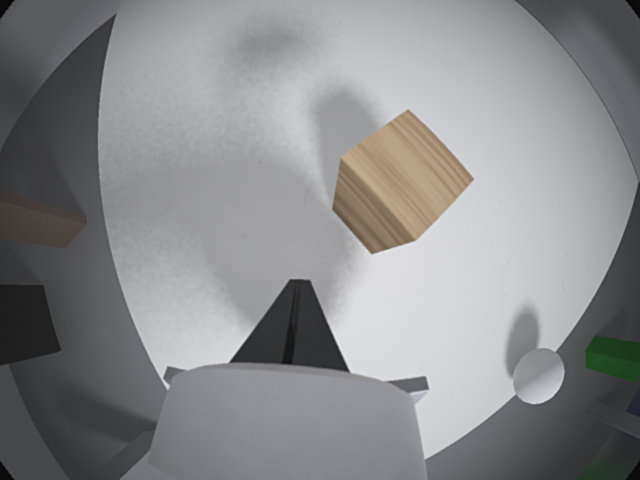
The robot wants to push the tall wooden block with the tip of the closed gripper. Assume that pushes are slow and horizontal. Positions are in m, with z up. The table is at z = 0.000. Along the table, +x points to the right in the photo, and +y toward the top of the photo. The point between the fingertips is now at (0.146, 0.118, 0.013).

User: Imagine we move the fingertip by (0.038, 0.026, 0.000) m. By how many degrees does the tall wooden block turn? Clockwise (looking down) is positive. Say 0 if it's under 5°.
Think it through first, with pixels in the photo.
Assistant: The push goes from (300, 287) to (378, 232).
In the photo, it goes mostly right.
The center of mass is at (387, 196). Projected to the push's height, it's at (378, 207).
The push's line passes below the center of mass.
Pushing right, below the center of mass, turns it counterclockwise.
Answer: -23
